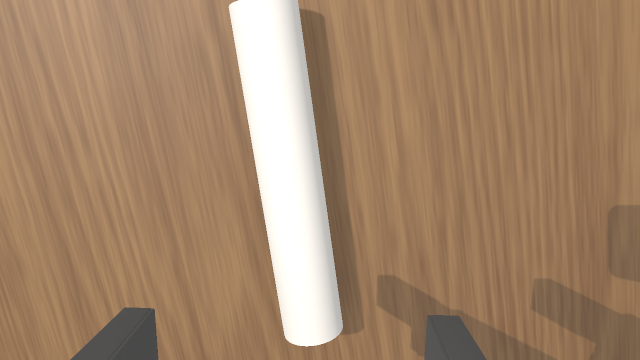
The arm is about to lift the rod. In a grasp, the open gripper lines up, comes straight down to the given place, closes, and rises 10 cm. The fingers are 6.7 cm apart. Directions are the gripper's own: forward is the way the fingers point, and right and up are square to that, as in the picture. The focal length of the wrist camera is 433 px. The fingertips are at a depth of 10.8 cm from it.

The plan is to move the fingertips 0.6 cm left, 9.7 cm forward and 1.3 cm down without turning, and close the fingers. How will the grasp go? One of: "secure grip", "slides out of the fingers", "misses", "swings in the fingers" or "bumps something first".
slides out of the fingers
